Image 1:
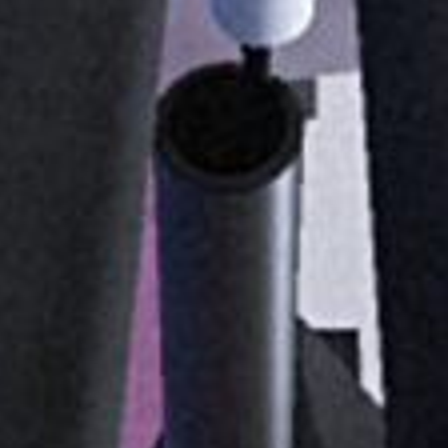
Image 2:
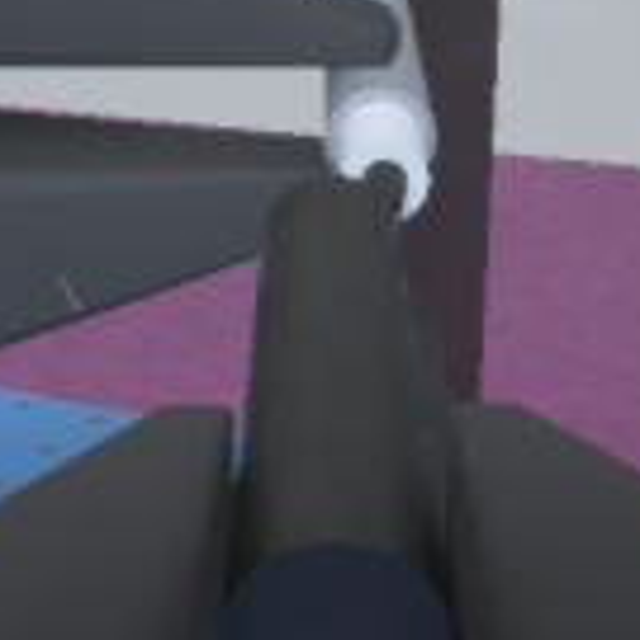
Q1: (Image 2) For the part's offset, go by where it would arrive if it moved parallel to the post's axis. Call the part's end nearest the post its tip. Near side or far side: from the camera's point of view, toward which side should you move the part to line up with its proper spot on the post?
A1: Near side

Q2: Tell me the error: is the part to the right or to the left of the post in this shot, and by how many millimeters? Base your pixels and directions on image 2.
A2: To the left, 3.9 millimeters

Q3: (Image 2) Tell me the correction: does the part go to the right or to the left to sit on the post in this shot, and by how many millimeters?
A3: To the right, 3.9 millimeters

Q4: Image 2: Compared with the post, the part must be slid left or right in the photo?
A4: Right
